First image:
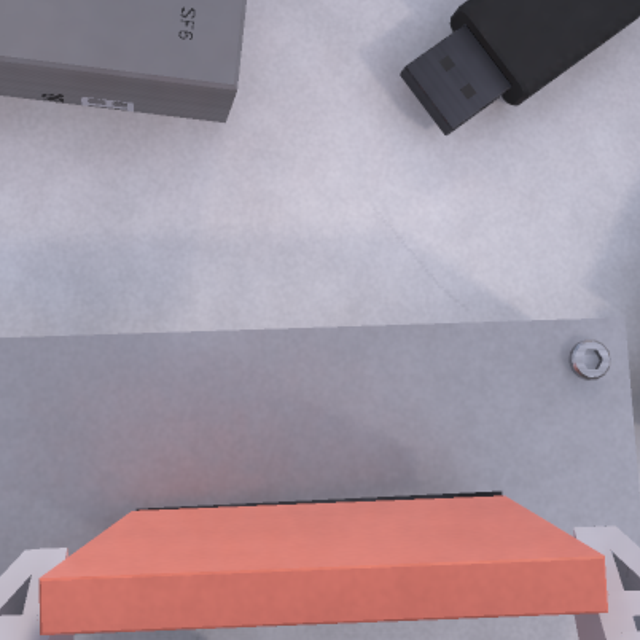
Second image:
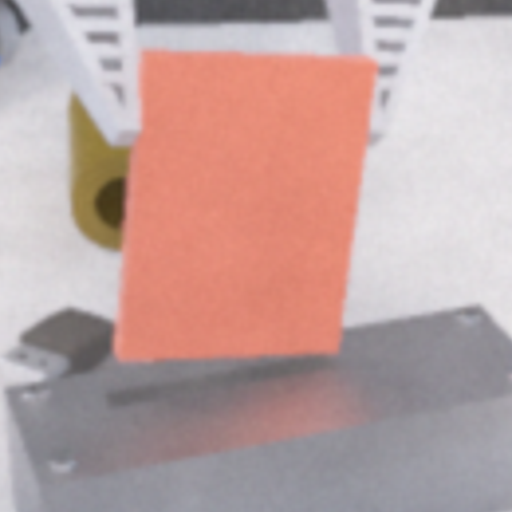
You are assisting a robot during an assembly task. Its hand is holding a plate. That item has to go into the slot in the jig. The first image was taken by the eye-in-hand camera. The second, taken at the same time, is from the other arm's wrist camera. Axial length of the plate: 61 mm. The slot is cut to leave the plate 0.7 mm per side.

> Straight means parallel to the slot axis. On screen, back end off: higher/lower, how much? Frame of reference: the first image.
Lower, 3°

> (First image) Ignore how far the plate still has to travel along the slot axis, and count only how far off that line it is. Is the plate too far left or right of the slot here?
left

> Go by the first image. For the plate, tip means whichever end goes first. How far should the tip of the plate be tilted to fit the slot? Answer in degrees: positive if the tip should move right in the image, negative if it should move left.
-8°

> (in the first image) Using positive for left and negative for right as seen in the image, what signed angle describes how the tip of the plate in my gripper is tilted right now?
-8°
